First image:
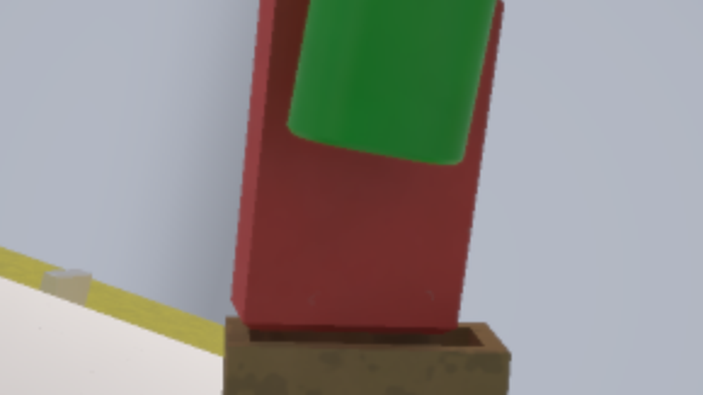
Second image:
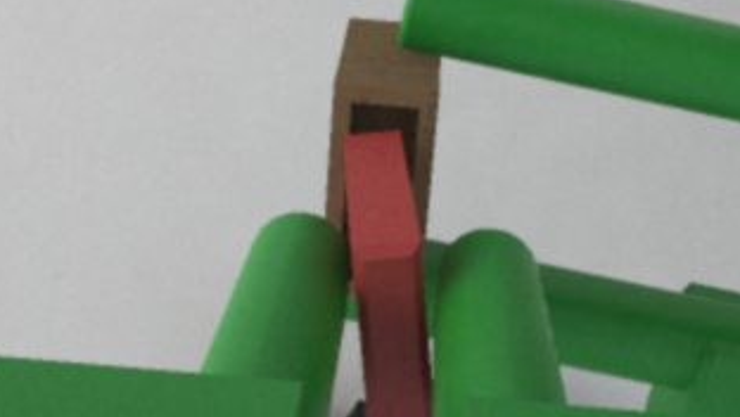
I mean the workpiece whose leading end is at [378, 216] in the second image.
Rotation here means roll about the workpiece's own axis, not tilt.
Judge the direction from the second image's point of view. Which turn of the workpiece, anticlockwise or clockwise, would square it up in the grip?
clockwise
